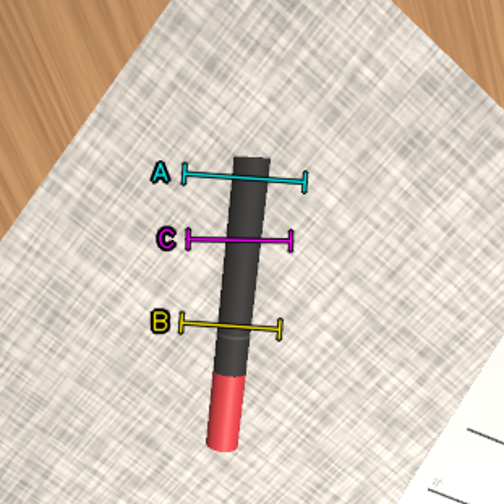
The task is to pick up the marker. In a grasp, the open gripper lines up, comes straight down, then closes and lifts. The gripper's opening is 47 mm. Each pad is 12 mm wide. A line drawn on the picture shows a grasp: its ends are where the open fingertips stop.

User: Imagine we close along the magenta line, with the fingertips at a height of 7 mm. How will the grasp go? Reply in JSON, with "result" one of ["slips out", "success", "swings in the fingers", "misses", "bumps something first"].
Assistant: {"result": "success"}
